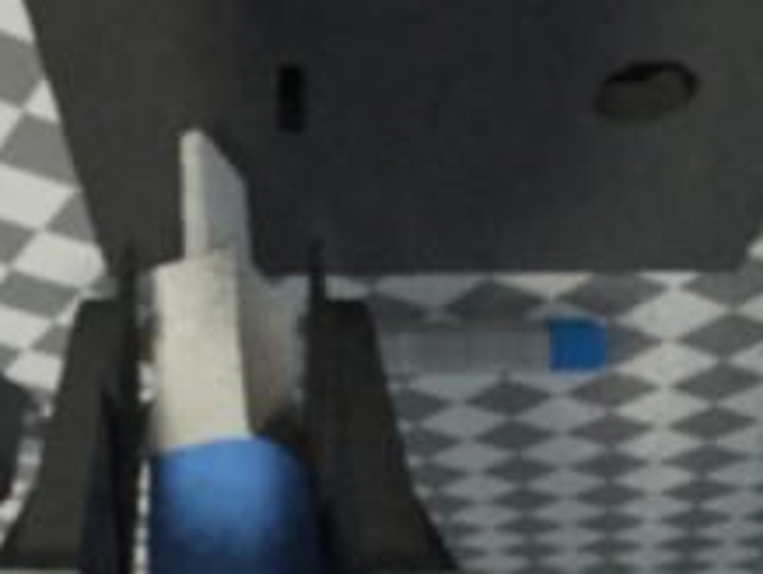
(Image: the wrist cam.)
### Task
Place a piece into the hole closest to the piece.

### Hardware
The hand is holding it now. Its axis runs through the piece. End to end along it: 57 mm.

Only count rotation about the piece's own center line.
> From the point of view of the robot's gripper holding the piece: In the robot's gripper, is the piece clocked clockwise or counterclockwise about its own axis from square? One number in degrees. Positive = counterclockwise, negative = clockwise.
26

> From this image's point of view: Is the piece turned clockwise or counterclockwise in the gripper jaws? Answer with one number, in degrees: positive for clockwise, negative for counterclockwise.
-26

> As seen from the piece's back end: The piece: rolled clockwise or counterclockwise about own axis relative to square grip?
counterclockwise

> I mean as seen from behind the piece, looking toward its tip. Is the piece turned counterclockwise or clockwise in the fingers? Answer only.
counterclockwise

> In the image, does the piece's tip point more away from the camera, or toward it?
away
